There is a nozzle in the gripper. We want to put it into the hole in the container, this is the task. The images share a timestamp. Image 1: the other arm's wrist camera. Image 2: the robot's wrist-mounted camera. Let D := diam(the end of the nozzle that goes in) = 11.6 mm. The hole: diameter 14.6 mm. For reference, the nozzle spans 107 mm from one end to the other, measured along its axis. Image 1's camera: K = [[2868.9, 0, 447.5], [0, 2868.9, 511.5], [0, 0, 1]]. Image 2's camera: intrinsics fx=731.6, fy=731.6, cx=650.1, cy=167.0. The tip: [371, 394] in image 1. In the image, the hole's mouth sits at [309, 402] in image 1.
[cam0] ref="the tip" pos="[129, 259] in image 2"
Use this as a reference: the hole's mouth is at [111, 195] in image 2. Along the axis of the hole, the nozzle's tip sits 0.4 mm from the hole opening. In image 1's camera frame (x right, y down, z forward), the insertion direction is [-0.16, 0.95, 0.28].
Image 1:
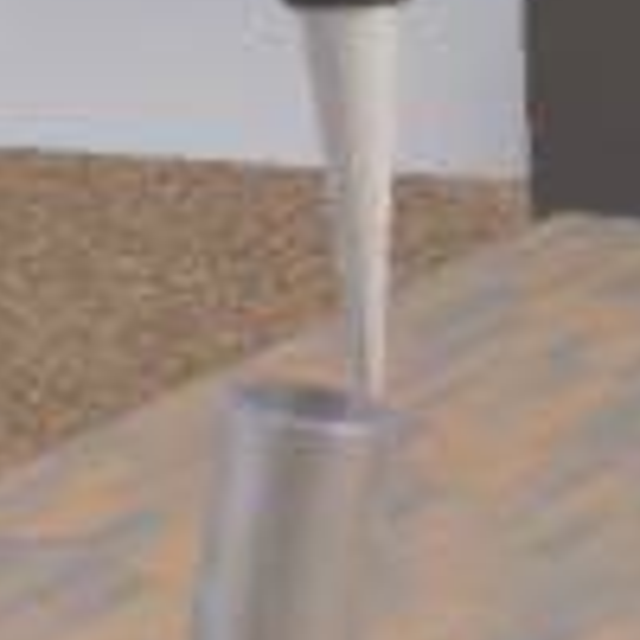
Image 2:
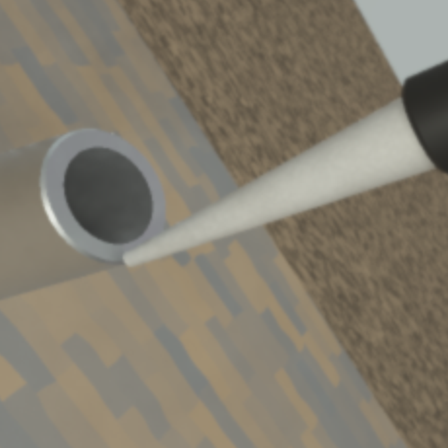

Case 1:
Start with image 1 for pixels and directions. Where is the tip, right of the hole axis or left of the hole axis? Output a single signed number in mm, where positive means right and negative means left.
7

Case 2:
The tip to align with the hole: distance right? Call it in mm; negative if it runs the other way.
-7

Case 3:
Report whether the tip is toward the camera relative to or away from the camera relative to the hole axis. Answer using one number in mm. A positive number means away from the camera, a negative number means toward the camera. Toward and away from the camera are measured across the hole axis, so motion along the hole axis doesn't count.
7

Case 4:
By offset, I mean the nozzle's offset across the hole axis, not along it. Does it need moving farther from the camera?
No.

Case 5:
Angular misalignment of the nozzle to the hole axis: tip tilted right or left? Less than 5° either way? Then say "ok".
Right

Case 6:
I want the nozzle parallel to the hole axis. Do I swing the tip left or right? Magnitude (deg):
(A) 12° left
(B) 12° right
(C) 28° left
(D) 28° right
A
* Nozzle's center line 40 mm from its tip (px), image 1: [351, 58]
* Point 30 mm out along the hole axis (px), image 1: [347, 150]
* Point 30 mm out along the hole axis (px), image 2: [297, 140]
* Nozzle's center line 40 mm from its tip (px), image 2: [385, 147]
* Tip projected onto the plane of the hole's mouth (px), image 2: [126, 260]
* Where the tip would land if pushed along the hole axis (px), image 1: [371, 397]
